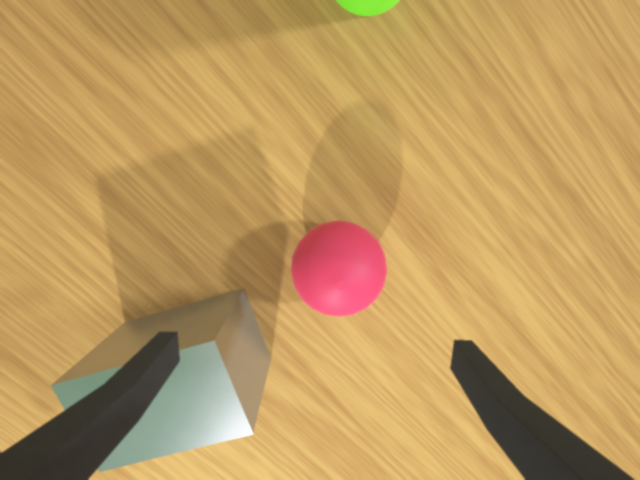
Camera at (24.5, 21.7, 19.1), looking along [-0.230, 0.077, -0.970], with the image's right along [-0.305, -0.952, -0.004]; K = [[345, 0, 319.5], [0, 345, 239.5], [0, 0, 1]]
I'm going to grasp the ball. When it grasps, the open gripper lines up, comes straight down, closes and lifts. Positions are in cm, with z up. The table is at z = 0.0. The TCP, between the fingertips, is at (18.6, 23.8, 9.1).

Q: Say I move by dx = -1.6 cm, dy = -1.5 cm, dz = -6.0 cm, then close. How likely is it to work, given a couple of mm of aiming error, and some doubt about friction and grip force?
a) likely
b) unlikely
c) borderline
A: c
